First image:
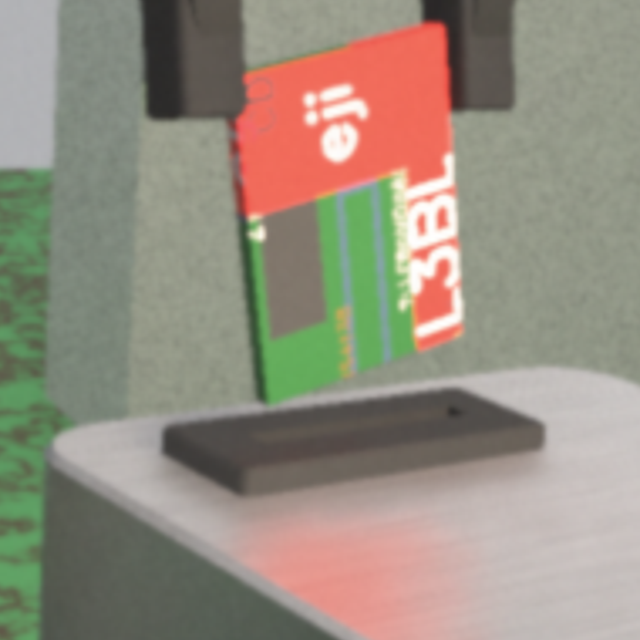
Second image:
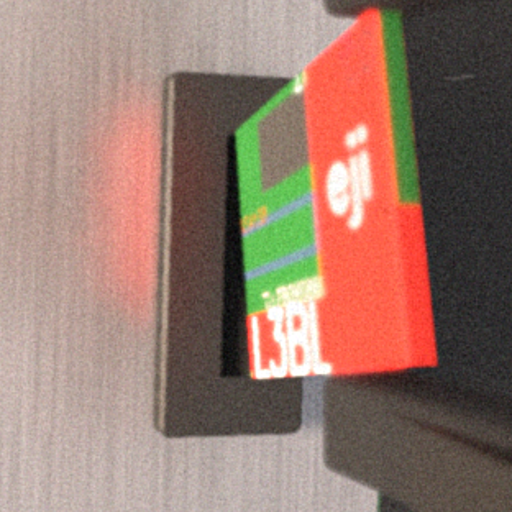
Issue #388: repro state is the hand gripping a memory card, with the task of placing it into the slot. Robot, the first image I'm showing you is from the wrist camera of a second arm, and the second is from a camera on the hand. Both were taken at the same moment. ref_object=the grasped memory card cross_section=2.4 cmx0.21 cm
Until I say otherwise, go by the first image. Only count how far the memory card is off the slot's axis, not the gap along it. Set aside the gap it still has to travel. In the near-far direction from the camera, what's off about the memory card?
It's too near the camera.
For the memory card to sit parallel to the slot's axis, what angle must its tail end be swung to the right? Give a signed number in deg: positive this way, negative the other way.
8
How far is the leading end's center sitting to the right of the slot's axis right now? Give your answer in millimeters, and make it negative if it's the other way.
-0.3
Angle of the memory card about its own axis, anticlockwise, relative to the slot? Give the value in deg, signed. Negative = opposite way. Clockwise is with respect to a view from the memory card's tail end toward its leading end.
2
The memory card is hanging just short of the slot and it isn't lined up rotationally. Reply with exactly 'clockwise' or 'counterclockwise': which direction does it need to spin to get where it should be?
clockwise
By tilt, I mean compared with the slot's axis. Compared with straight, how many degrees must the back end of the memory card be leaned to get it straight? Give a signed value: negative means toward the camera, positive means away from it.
+9°
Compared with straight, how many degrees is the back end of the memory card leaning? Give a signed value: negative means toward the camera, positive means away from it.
-9°
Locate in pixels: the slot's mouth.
(360, 423)
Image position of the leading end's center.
(361, 367)
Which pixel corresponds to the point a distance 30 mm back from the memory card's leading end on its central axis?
(337, 70)
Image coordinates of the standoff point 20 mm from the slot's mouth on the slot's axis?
(375, 227)
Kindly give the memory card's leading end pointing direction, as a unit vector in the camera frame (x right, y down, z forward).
[0.05, 0.92, 0.40]
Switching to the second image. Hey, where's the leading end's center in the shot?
(253, 251)
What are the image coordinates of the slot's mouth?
(237, 255)
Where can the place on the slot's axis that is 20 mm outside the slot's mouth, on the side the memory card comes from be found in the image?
(316, 271)
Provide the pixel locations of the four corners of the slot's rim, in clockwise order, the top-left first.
(227, 133), (255, 135), (248, 376), (220, 377)
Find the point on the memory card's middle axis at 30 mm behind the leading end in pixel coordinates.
(391, 186)
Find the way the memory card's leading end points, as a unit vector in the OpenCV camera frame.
[-0.21, 0.20, 0.96]
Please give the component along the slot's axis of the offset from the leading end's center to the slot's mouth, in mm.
6.1 mm
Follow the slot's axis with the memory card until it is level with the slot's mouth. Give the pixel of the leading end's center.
(233, 247)
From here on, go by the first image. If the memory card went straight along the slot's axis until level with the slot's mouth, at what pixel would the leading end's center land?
(357, 426)
